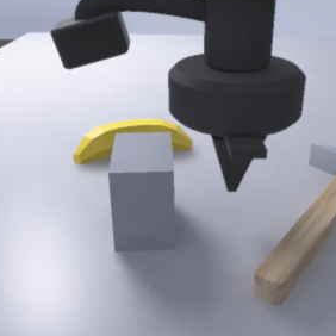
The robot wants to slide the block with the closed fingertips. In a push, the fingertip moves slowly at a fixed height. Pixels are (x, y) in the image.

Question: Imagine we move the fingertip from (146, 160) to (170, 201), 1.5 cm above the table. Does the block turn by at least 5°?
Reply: Yes.
